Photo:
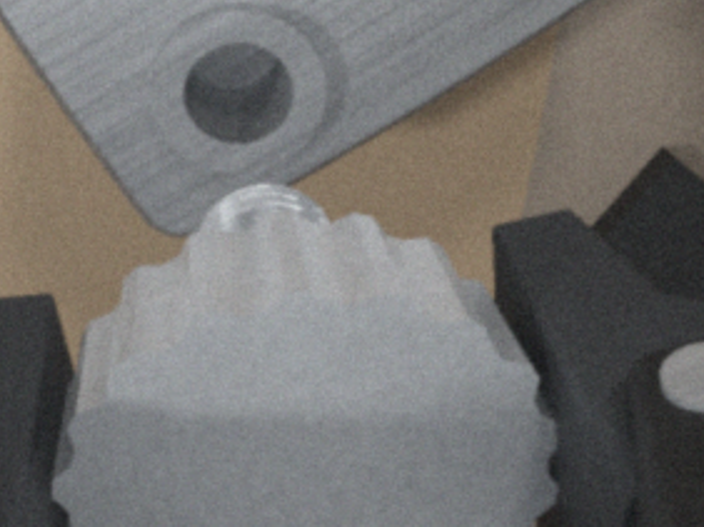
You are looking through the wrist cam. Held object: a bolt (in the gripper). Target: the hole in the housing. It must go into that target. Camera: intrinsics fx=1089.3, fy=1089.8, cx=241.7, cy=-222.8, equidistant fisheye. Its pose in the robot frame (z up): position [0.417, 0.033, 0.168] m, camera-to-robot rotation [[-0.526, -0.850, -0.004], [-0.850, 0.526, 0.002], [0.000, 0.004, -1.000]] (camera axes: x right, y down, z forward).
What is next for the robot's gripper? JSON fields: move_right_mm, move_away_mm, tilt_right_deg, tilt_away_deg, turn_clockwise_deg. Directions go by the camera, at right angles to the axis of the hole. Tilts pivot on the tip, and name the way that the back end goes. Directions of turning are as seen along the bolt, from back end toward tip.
{"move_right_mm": -0.4, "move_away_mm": -1.0, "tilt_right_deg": -1, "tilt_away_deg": 4, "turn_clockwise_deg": 0}
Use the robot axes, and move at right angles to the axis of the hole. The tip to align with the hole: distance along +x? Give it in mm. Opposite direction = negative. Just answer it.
1.1
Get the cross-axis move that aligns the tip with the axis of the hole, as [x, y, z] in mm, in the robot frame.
[1.1, 0.0, 0.1]
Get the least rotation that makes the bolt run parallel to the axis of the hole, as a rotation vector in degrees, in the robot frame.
[-2, -3, 0]
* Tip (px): (264,243)
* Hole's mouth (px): (238,94)
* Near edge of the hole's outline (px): (231,43)
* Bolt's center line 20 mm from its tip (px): (287,365)
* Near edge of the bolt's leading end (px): (255,183)
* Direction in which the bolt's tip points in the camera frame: [-0.06, -0.02, 1.00]
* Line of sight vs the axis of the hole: 22°
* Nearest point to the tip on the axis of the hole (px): (258,234)
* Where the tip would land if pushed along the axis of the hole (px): (243,101)
